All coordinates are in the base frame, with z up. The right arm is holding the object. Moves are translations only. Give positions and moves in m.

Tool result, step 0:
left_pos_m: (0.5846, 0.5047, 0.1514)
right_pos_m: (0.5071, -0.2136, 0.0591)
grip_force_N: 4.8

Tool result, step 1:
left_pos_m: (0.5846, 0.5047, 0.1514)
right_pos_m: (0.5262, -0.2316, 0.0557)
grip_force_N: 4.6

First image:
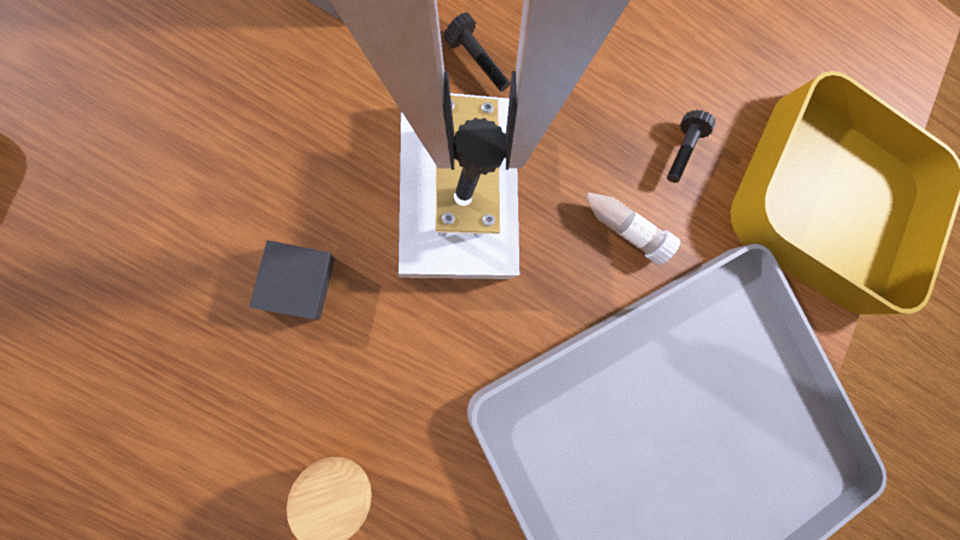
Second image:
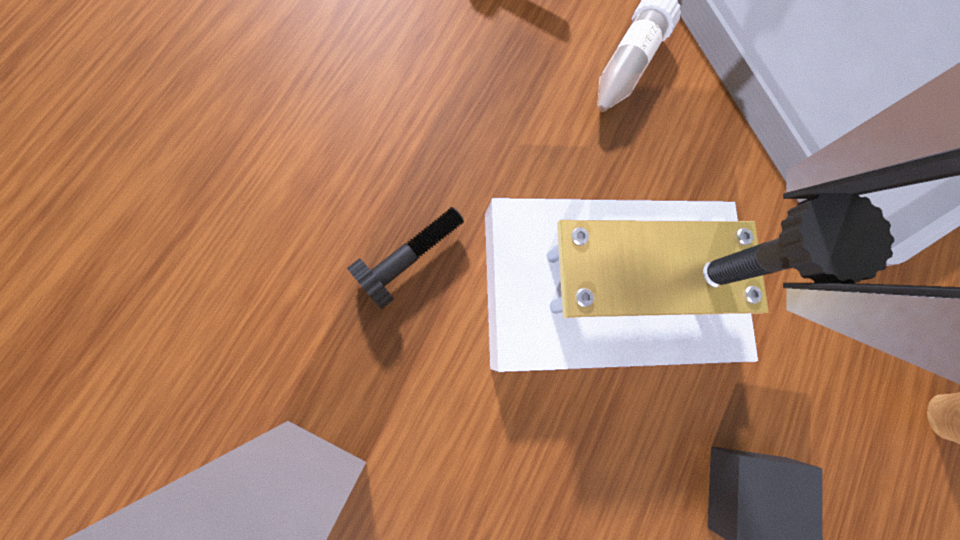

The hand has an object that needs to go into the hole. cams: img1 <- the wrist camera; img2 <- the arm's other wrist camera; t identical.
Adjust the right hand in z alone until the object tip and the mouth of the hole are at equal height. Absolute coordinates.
(0.5262, -0.2316, 0.0532)
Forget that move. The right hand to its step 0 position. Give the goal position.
(0.5071, -0.2136, 0.0591)
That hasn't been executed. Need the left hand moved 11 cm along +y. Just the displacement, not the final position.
(0.0000, 0.1100, 0.0000)
